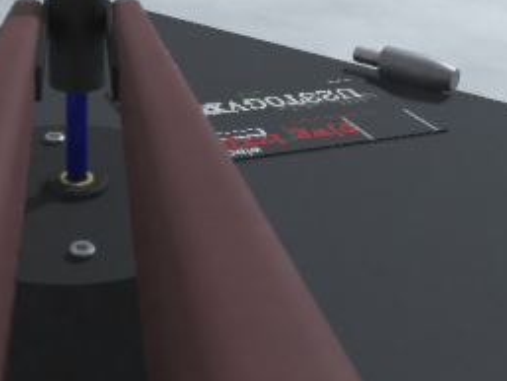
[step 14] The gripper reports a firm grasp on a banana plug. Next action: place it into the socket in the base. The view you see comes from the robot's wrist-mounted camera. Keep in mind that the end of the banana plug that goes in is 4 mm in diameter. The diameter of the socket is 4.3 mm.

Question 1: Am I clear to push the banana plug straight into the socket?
Yes. It's lined up and straight, so guide it straight in.
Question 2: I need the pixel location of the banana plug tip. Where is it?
x=76, y=176
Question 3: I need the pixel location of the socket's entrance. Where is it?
x=76, y=177
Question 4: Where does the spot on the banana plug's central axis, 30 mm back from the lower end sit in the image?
x=76, y=17
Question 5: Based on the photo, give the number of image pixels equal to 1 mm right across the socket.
5.5
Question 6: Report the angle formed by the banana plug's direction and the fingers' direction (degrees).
90 degrees
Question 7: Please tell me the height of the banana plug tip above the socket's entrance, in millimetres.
0.2 mm
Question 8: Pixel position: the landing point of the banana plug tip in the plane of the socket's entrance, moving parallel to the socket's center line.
x=76, y=177
